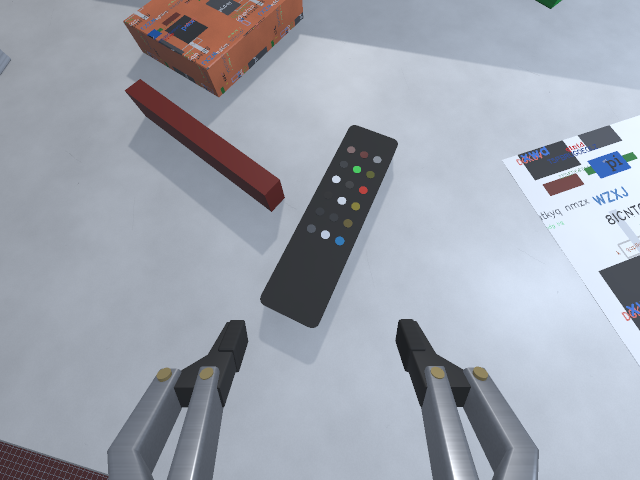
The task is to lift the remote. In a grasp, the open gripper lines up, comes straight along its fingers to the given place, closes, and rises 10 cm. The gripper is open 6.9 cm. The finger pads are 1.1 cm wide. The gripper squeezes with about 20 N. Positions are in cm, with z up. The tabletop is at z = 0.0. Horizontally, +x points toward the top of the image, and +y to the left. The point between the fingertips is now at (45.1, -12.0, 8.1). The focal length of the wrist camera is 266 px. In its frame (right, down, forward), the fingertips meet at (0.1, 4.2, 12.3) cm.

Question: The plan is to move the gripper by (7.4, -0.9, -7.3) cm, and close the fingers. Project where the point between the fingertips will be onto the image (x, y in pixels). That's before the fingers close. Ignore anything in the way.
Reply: (332, 234)

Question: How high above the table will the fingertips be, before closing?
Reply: 0.8 cm

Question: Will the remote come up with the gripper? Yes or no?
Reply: No

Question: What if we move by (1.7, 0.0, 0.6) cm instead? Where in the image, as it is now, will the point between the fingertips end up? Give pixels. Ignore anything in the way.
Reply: (321, 291)

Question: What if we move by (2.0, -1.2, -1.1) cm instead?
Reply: (345, 290)

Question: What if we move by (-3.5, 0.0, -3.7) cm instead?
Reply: (321, 398)

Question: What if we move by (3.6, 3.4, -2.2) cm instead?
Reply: (263, 265)

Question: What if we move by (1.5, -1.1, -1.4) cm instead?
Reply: (343, 301)

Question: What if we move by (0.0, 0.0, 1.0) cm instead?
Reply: (321, 330)

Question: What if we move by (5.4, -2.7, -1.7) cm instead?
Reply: (368, 233)

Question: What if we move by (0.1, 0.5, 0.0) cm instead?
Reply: (310, 327)
